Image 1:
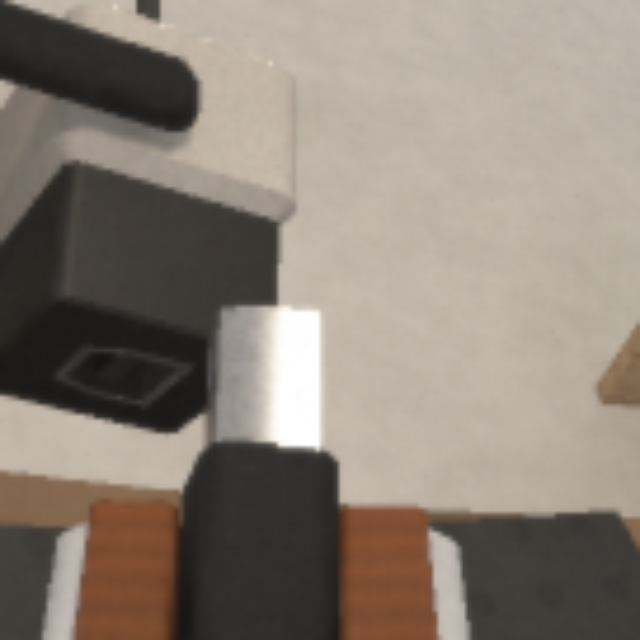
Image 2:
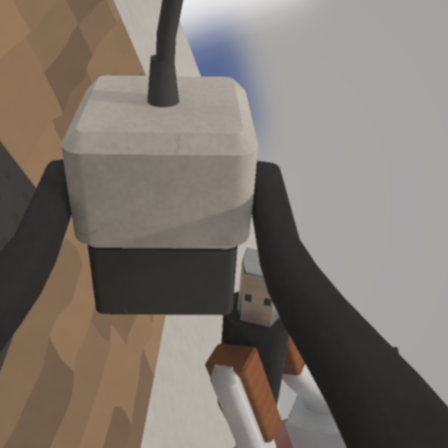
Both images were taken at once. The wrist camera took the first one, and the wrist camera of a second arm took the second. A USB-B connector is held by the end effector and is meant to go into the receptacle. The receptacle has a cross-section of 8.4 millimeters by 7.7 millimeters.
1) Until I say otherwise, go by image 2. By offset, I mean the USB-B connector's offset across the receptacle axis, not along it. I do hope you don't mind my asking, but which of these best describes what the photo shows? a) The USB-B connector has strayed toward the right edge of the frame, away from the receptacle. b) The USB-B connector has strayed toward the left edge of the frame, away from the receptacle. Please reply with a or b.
a

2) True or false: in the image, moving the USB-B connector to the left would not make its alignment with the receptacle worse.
True

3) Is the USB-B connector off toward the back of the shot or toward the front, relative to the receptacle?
Toward the back

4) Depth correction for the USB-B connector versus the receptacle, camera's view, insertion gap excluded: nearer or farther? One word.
nearer
